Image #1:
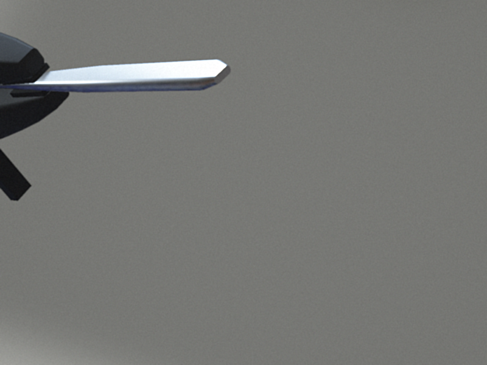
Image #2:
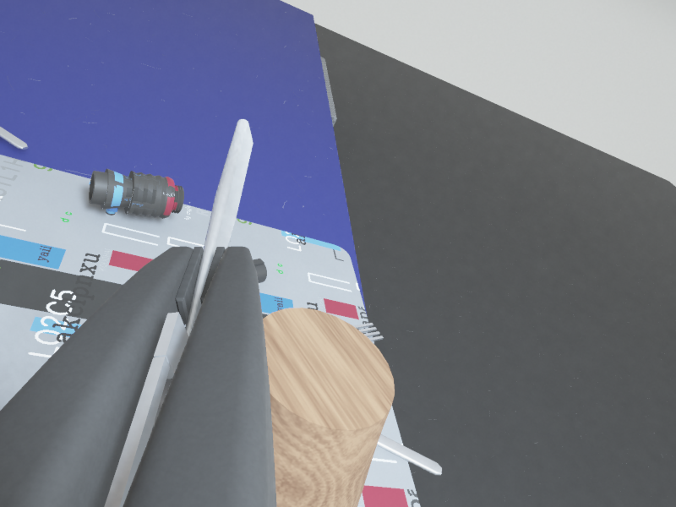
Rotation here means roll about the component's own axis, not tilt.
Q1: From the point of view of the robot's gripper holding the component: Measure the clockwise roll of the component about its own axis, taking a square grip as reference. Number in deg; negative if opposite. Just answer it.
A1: -7

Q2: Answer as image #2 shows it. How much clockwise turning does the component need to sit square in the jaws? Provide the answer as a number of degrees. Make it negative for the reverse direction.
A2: 7

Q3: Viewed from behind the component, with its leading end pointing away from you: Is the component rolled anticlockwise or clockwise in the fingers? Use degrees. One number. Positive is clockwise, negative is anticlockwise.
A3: -7
